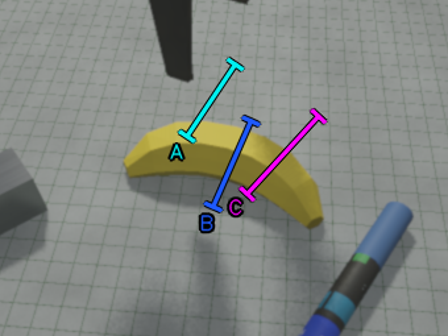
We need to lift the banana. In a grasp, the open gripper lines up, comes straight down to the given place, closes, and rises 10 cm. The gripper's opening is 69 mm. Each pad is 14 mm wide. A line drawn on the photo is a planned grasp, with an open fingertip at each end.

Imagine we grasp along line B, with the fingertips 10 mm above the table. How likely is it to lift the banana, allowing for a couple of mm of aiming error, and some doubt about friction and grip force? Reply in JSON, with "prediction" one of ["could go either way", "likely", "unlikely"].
{"prediction": "likely"}
